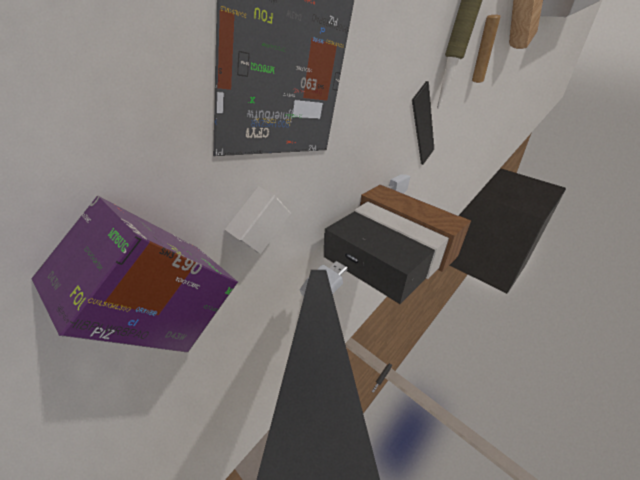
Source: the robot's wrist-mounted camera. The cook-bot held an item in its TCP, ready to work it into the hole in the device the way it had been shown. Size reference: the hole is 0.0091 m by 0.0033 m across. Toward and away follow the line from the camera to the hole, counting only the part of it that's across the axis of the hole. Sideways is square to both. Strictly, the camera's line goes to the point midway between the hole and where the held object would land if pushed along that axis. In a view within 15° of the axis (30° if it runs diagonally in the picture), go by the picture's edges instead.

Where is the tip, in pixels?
x=341, y=265
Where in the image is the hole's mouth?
x=351, y=258
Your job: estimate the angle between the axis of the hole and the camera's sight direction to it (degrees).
51 degrees
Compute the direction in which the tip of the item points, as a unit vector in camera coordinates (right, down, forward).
[0.69, -0.60, 0.42]
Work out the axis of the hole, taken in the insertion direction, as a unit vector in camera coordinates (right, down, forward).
[0.69, -0.42, 0.58]
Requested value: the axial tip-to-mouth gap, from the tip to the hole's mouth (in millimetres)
8.1 mm
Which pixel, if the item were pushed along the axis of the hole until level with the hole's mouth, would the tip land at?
x=351, y=258
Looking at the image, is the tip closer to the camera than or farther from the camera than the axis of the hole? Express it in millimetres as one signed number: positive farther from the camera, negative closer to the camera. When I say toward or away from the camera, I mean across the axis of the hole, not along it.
0.0
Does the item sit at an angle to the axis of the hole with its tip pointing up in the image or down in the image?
Up
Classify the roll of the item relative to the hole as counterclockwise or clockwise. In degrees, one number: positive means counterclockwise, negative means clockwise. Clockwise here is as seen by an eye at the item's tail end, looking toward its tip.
2
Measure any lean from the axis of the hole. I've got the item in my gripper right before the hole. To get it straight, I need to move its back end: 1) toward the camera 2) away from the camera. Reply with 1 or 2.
1
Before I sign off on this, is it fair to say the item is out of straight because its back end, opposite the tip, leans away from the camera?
Yes
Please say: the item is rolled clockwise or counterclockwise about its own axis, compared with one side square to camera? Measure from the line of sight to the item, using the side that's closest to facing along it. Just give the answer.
Counterclockwise
